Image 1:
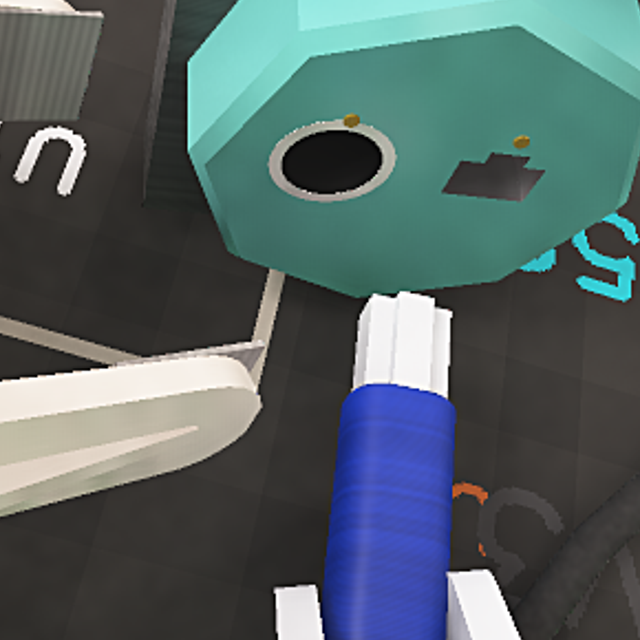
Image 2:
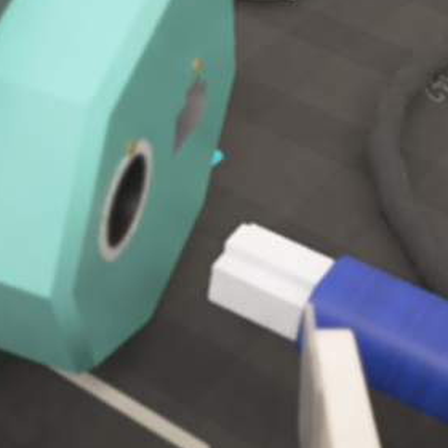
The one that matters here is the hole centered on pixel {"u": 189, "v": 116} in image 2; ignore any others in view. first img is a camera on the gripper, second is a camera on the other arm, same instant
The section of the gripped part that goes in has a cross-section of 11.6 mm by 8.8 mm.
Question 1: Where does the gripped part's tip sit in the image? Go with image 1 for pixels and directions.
(404, 312)
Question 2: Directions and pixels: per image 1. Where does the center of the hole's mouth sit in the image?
(492, 181)
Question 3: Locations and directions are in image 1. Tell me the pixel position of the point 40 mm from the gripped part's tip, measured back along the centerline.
(385, 585)
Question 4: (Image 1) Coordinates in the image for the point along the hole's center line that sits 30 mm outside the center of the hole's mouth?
(526, 384)
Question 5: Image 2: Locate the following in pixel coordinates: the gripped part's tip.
(229, 260)
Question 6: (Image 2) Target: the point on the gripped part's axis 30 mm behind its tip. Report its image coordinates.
(413, 346)
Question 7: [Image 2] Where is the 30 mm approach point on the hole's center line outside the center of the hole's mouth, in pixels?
(387, 177)
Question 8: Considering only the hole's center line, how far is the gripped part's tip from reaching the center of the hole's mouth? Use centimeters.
1.1 cm
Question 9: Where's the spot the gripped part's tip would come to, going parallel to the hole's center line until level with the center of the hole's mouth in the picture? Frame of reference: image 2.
(161, 238)
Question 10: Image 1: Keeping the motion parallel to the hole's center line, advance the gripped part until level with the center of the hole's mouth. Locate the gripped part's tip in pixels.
(397, 247)
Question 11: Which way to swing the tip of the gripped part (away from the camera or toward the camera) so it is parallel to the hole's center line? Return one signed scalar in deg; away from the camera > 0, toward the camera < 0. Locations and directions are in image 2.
-7
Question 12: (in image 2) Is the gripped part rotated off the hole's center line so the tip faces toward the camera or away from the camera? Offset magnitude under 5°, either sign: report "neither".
away
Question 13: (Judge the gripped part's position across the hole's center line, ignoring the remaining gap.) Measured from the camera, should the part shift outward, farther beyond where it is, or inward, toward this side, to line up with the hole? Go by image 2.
Inward
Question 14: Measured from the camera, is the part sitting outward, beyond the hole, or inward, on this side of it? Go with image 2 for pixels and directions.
Outward
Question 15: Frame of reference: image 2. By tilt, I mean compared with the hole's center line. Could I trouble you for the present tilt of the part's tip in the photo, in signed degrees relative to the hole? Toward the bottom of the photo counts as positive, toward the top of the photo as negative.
-6°
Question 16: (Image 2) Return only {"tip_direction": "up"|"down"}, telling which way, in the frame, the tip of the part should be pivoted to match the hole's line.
{"tip_direction": "down"}
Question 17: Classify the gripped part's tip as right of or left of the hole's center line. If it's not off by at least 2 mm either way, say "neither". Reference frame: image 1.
left
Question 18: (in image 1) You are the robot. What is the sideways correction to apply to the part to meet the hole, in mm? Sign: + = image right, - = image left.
+14 mm
